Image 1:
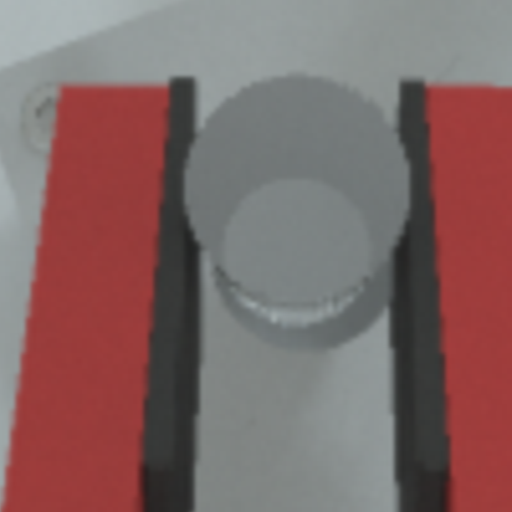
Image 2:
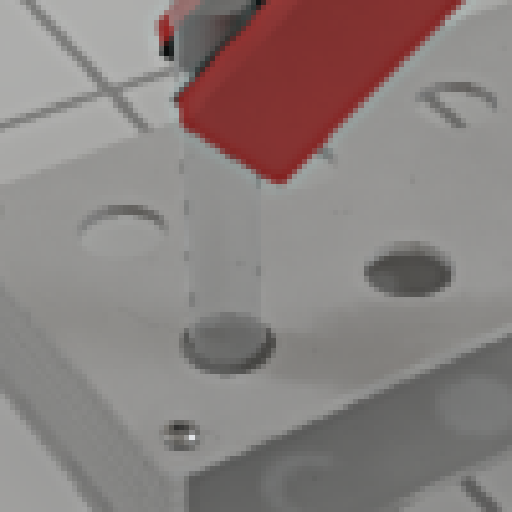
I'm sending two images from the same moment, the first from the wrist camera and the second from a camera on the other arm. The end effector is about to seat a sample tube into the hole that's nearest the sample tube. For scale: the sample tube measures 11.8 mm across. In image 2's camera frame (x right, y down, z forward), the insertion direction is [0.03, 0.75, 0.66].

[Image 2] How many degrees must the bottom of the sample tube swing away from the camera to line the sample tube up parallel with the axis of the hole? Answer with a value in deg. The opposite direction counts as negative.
0.0

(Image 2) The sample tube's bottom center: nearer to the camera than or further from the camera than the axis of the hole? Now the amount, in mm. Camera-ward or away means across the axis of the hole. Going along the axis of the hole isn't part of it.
nearer, 0.9 mm

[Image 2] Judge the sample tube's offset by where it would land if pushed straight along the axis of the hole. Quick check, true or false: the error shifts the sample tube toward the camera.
True
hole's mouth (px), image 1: [307, 256]
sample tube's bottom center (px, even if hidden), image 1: [296, 252]
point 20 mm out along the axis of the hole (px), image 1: [308, 243]
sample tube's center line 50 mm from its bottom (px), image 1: [297, 207]
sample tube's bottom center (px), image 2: [227, 341]
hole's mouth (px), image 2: [228, 343]
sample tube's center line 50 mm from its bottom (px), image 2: [216, 82]
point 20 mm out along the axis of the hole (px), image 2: [224, 246]
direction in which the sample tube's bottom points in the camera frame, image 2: [0.04, 0.75, 0.66]
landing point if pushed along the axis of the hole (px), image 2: [227, 347]
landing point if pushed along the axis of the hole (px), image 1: [296, 253]

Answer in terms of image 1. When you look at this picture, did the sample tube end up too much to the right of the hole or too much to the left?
left

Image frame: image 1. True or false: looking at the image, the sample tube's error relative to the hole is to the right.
False
